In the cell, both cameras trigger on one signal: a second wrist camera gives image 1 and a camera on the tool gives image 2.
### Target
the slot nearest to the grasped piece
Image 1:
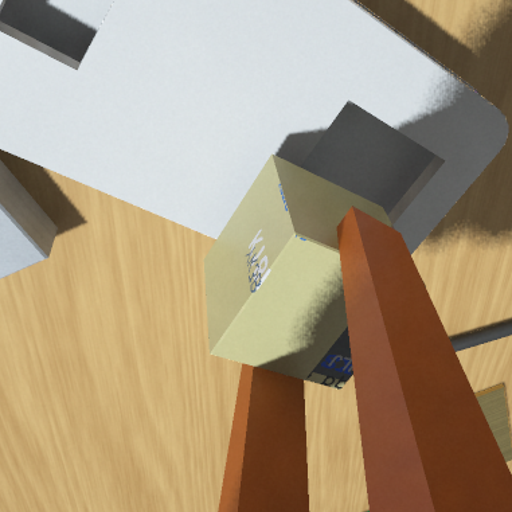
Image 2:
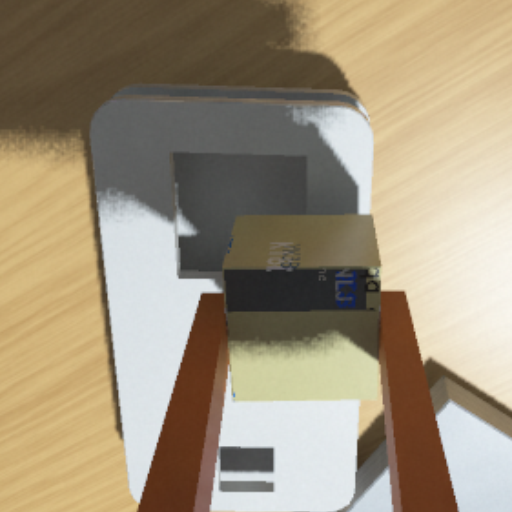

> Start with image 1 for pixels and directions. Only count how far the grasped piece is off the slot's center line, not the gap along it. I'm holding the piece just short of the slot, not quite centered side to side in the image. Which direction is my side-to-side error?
Leftward.

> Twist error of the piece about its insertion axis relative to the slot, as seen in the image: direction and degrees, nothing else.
counterclockwise 2.1°

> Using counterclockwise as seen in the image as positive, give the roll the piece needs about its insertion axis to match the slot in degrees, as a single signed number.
-2.1

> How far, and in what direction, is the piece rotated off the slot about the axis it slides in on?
2.1 degrees counterclockwise
